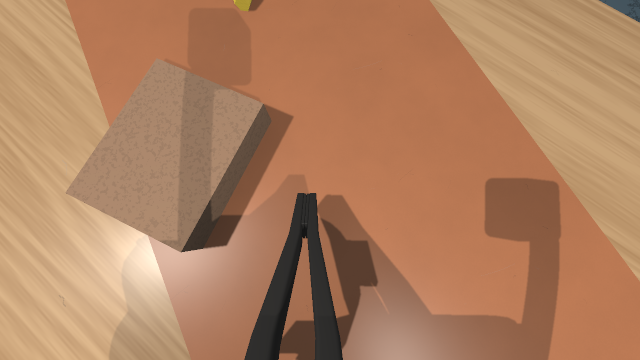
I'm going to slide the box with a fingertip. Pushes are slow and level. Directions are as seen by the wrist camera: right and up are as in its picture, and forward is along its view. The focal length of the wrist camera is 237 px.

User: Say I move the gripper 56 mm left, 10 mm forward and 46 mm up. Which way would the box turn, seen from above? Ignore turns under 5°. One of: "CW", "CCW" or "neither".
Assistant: CCW

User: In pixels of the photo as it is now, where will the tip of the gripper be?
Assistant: (223, 129)

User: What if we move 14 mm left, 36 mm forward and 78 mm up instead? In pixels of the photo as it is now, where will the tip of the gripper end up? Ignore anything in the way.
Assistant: (291, 94)

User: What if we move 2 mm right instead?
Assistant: (310, 200)
